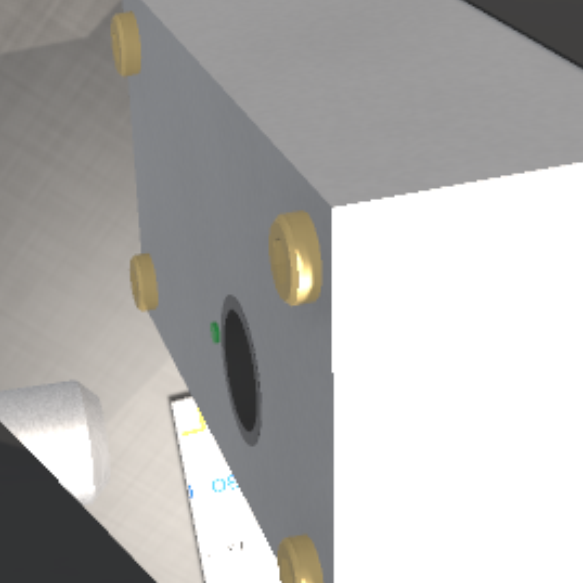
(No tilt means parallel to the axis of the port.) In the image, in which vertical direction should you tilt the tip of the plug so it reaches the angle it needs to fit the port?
Up

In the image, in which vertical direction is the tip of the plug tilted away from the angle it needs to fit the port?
Down

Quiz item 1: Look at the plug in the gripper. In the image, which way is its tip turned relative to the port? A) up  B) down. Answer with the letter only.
B

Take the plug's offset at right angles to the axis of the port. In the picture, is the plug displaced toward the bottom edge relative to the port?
Yes

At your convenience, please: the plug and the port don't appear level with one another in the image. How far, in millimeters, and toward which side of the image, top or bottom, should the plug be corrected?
Toward the top, 3.7 mm

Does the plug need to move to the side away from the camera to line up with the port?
Yes
